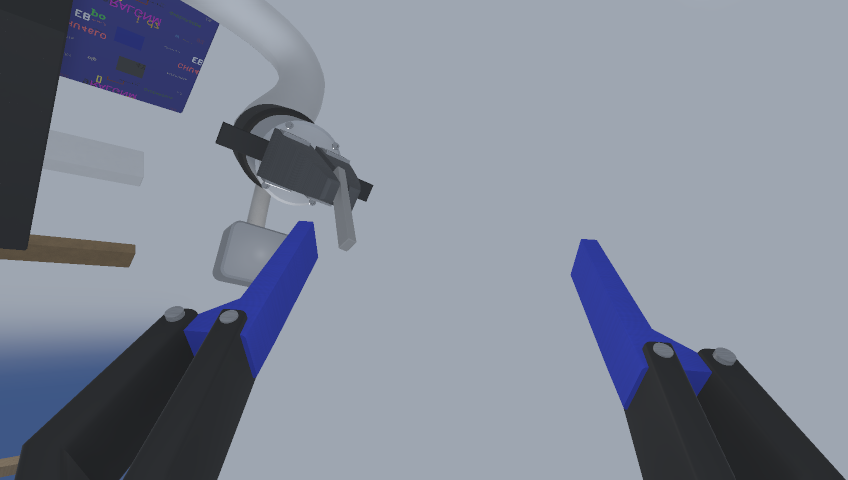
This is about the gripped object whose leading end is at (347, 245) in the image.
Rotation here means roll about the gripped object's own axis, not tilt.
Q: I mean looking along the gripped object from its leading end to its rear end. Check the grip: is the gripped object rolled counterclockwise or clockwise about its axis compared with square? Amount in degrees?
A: 8 degrees clockwise

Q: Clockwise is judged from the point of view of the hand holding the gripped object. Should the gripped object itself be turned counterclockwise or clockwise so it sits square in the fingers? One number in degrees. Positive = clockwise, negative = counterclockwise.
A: 8
